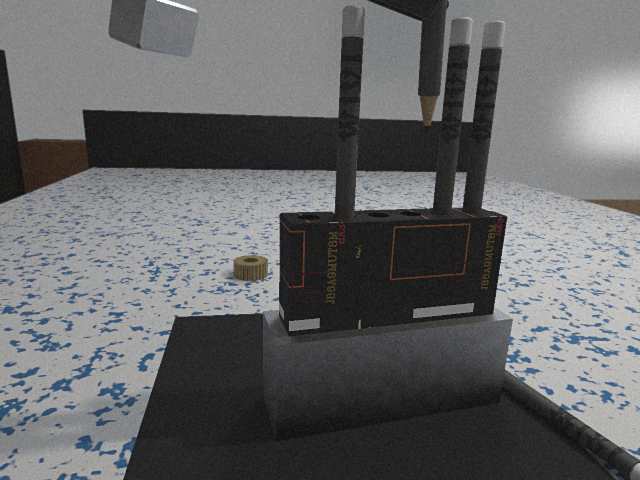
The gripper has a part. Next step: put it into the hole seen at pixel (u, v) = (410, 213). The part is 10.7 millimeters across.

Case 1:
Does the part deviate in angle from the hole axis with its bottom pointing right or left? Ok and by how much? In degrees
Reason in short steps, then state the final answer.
Bottom at (426, 135)
50 mm back along its center line: (433, 26)
If it were straight, that would be at (436, 27)
The difference has a component of 3.1 px left
At about 2.17 px/mm, that's 3.1 / 2.17 = 1.4 mm
Its top leans asin(1.4 / 50) = 2° that way, so its bottom points right
Answer: Right, 2 deg

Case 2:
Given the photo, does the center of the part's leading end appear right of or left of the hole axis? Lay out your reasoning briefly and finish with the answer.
Bottom at (426, 135), hole at (410, 213)
Gap along the axis ≈ 44.3 mm
Pushed straight in, it lands at (418, 220)
Its miss has a component of 8.3 px right
Scale that way ≈ 1.85 px/mm
Offset = 8.3 / 1.85 = 4.5 mm
Answer: Right

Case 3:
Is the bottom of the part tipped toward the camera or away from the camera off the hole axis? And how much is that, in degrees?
Away, 8 deg
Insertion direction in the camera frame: [-0.03, 0.96, 0.28]
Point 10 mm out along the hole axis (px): (412, 196)
